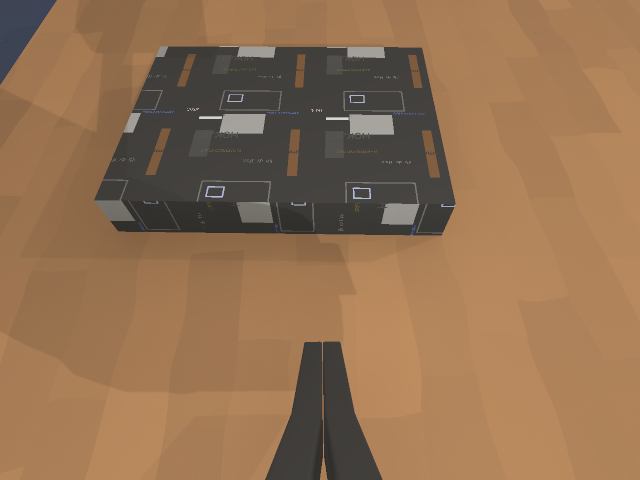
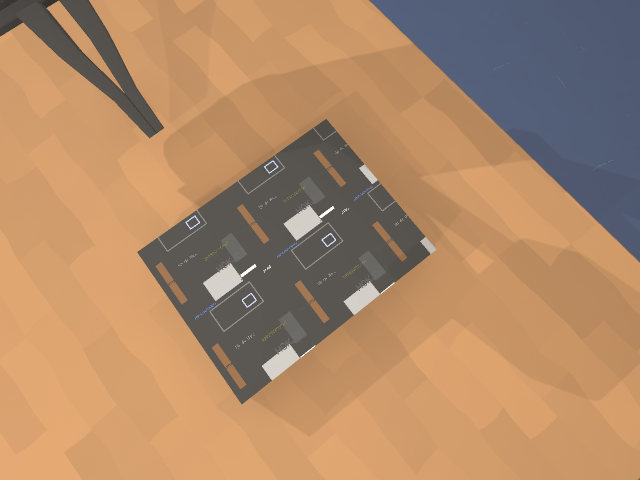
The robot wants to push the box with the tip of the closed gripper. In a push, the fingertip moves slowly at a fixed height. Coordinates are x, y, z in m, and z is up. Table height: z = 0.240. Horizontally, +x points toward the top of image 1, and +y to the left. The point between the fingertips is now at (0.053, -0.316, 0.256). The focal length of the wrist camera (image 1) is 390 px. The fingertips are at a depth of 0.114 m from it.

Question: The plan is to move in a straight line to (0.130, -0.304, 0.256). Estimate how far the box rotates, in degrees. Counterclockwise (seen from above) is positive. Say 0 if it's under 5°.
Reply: 0

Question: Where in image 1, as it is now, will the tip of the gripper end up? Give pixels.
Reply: (293, 169)

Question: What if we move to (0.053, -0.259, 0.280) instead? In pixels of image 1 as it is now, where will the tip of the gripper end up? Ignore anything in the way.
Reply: (90, 335)

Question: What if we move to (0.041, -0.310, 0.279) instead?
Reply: (295, 388)

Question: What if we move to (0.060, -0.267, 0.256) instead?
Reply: (162, 338)

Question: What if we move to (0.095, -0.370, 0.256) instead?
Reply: (476, 240)

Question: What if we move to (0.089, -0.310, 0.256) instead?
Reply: (305, 256)

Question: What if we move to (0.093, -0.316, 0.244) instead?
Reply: (322, 263)
